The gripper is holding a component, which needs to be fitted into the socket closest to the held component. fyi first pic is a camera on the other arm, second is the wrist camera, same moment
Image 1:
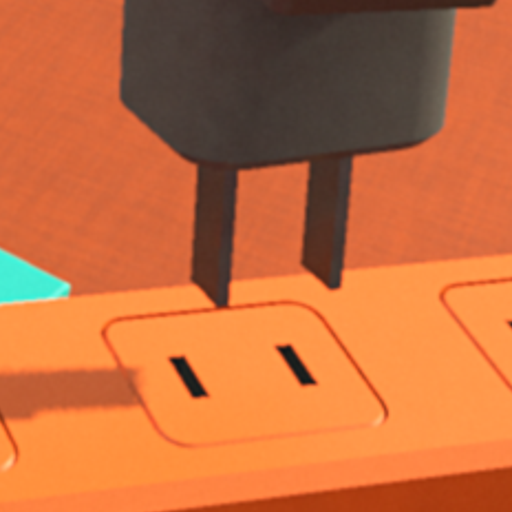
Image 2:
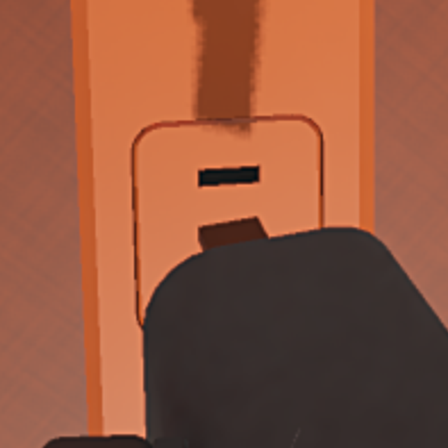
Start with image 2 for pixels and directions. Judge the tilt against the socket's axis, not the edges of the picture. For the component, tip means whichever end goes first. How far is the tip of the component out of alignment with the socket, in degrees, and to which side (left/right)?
12 degrees, left
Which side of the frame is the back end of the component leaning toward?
Right
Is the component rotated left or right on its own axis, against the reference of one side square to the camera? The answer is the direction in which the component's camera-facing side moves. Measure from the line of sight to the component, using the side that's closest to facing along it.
Right
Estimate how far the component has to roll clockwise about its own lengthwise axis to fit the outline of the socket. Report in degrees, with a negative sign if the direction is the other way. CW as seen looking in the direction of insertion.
0
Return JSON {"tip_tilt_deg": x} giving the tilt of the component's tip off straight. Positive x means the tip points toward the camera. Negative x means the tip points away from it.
{"tip_tilt_deg": -3}
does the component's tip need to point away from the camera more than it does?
no
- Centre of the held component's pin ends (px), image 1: (265, 287)
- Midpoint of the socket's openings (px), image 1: (242, 370)
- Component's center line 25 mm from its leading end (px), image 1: (282, 60)
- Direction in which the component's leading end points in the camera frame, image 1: [0.00, 0.92, 0.38]
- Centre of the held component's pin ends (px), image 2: (228, 284)
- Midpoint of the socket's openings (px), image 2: (229, 228)
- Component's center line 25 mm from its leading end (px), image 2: (291, 425)
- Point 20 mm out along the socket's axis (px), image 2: (230, 334)
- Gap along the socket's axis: 11.3 mm
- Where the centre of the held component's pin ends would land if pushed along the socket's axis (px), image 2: (228, 228)
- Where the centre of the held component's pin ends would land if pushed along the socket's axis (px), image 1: (243, 371)
